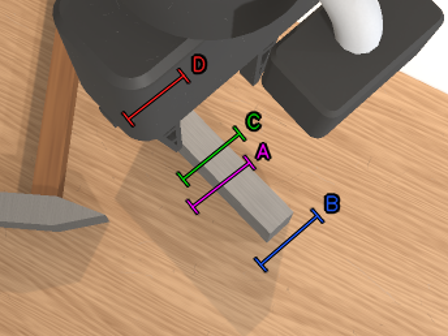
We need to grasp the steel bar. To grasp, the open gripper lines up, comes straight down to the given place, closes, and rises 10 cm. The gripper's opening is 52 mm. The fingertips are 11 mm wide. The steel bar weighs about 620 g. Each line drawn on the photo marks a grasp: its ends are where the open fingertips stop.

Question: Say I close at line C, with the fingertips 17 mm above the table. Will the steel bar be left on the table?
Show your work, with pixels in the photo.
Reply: Open fingertips: (183, 179) and (239, 133)
Way in: clear.
The fingers overlap it by 13 mm from their tips.
Width at the pads: 22 mm
Once gripped, the pads press on it head-on.
Weight: about 620 g
Center of mass: (219, 166), 9 mm horizontally from the middle of where it's gripped
The pads can hold that.
Answer: No.
